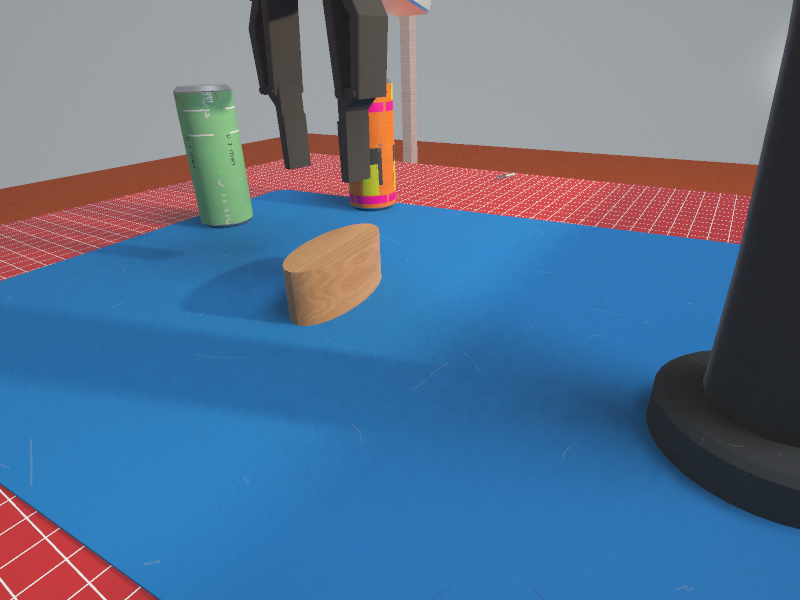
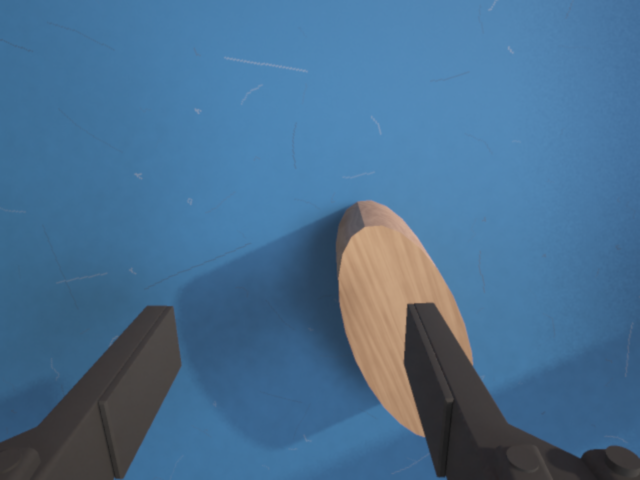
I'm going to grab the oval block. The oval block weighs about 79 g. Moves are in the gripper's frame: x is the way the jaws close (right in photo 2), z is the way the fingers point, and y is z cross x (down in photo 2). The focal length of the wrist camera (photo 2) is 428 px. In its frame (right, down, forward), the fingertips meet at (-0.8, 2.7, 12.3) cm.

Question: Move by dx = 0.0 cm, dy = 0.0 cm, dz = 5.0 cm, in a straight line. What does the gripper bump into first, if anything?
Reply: The oval block

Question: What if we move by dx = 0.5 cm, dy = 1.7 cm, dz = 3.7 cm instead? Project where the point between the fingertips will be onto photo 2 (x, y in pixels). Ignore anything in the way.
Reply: (313, 322)

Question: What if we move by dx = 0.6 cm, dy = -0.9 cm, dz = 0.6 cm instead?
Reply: (311, 299)

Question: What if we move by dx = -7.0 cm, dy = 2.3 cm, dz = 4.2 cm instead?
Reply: (126, 329)

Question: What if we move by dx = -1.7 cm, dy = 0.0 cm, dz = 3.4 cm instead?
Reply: (250, 284)

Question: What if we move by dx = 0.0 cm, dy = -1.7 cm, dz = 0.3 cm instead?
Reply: (291, 277)

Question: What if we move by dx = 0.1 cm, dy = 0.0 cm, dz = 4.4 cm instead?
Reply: (302, 273)

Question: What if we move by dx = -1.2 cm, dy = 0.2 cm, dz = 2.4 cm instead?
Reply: (261, 301)
